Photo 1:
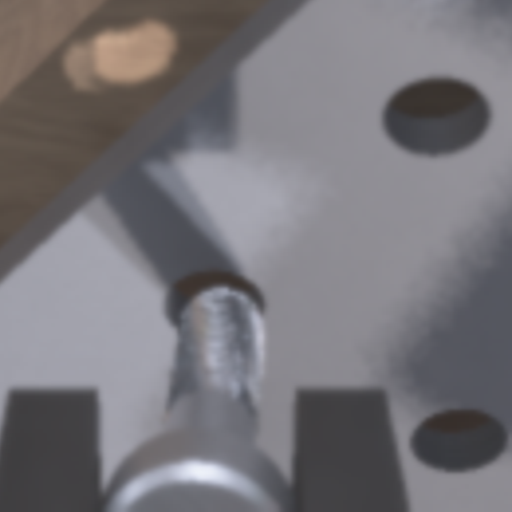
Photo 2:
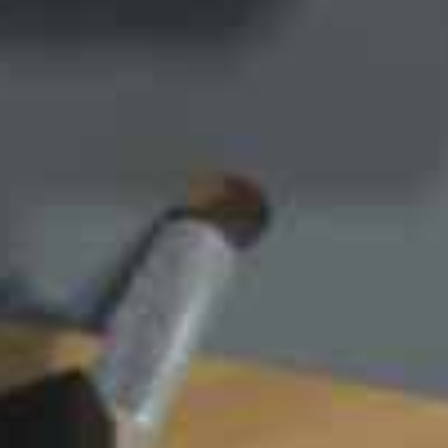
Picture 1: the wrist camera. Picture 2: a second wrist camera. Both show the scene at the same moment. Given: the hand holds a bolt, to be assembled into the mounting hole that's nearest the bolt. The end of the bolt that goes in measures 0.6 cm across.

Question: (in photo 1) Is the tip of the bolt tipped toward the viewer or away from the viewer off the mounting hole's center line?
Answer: away
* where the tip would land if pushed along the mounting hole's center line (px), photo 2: (195,219)
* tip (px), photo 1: (221,328)
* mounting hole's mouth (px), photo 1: (213,305)
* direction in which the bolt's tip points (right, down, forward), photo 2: [0.41, -0.74, 0.53]
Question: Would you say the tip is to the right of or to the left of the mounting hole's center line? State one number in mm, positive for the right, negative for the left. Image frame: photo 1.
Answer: 0.5
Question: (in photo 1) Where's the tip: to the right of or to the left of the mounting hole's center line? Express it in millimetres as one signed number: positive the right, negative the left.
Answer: 0.5
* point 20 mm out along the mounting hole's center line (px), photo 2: (237,404)
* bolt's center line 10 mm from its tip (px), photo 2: (143,356)
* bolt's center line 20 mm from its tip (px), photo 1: (206,465)
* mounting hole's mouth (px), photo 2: (220,216)
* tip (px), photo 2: (197,247)
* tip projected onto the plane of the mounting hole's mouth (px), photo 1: (221,289)
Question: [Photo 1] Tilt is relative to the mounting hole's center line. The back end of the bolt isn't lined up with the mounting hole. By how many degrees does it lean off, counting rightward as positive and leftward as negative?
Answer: -3.0°
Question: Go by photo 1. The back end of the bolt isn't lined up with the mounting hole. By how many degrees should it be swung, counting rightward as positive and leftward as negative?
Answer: +3.0°
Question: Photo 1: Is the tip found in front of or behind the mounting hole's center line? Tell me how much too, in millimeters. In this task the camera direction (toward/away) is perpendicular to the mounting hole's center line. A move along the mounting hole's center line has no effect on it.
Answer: in front, 1.7 mm
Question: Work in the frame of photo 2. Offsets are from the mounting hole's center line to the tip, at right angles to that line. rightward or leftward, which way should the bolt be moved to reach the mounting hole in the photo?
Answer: rightward
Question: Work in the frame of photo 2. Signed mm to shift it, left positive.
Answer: -1.8 mm
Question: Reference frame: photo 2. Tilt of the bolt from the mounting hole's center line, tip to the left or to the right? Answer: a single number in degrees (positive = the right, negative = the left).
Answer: 24.9
